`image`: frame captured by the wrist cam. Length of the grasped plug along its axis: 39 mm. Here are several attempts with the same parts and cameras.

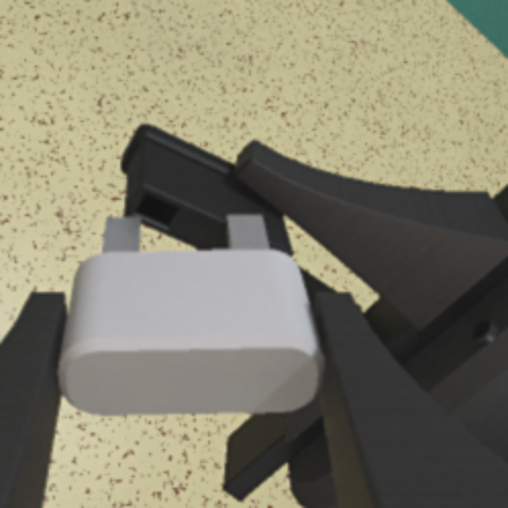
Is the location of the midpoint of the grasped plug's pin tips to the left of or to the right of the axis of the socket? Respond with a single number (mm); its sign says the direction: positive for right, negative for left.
-4.6
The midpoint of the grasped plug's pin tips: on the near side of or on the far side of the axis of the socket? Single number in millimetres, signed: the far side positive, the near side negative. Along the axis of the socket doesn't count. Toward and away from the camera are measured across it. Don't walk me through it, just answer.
-3.0
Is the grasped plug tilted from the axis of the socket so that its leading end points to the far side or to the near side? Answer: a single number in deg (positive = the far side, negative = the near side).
-1
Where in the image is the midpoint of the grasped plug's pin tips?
[183, 224]
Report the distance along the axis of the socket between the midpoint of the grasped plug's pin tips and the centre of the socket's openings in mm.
0.2 mm

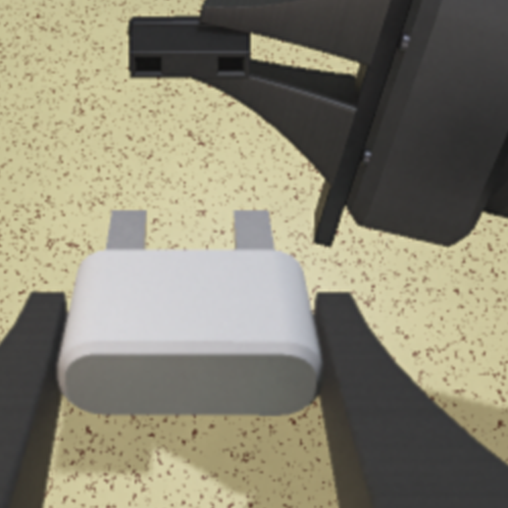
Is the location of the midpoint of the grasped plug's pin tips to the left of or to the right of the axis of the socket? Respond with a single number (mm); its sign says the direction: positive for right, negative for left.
0.0
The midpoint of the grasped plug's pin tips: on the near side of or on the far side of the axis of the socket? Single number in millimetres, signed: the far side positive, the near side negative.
0.0
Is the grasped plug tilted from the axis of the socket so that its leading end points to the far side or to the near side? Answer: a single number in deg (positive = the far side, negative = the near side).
0
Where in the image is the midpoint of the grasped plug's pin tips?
[189, 217]
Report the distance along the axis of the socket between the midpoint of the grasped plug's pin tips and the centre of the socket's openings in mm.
69.3 mm

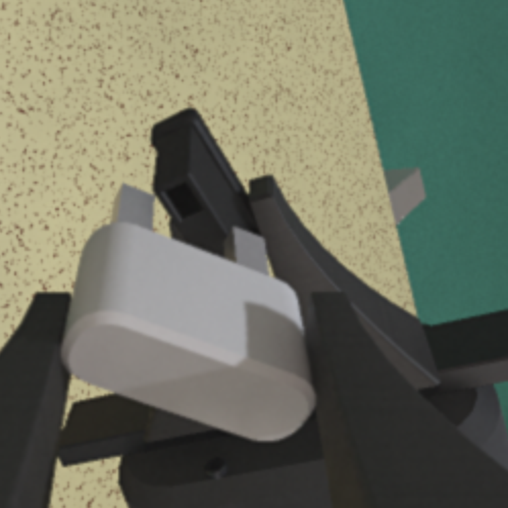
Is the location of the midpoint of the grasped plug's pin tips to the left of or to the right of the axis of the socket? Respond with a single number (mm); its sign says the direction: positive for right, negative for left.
-4.1
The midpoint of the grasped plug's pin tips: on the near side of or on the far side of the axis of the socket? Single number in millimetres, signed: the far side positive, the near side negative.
-6.8
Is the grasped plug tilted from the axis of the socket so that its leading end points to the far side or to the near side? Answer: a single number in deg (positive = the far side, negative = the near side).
0
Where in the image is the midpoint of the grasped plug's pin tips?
[189, 217]
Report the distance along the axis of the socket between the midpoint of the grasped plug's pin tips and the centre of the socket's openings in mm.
0.7 mm

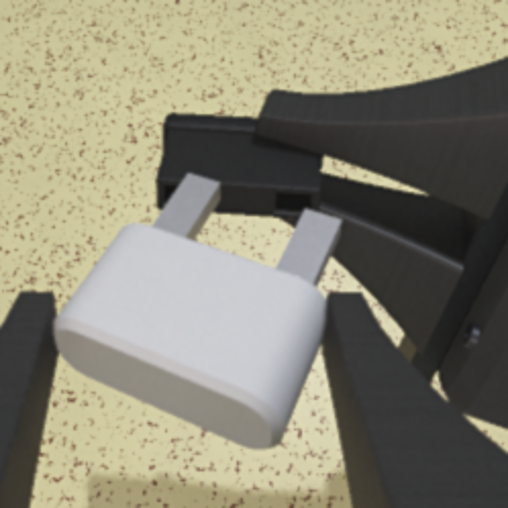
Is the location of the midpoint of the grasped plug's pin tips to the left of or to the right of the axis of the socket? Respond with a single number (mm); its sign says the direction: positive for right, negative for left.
4.8
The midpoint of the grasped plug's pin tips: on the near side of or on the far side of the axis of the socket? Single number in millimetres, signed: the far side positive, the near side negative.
-9.7
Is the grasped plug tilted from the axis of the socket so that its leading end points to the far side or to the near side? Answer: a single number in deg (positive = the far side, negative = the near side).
-10
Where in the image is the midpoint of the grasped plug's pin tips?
[262, 201]
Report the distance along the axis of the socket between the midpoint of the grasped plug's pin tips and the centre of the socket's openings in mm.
12.6 mm

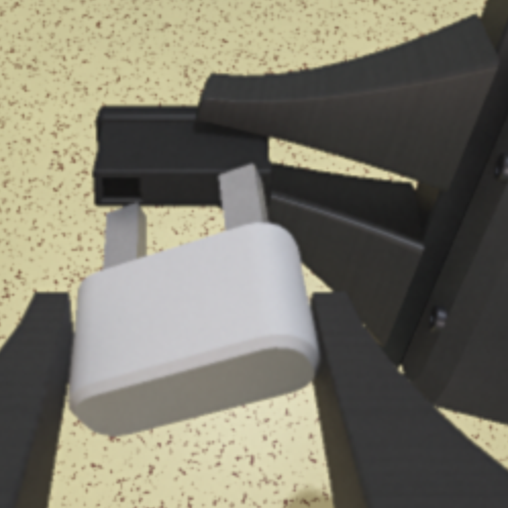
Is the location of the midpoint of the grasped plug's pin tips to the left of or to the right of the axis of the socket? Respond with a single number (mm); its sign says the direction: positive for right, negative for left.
0.1
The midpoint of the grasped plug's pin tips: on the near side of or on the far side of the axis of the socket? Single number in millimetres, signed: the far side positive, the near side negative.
0.1
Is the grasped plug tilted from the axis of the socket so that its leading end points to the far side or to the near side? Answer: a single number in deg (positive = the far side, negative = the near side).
-11
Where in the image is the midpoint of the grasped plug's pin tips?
[182, 194]
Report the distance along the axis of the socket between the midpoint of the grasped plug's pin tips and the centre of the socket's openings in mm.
1.4 mm

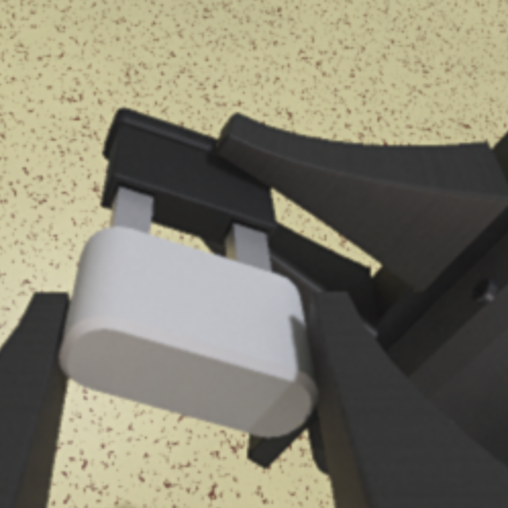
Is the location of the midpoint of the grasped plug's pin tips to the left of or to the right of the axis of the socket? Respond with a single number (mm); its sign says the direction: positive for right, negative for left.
0.0
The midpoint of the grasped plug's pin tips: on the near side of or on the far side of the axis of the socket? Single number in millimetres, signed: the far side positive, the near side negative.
-0.1
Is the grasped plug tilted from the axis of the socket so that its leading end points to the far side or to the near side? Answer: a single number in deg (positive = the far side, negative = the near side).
0
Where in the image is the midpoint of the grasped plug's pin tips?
[189, 217]
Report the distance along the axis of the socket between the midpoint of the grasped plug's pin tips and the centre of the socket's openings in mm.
0.2 mm
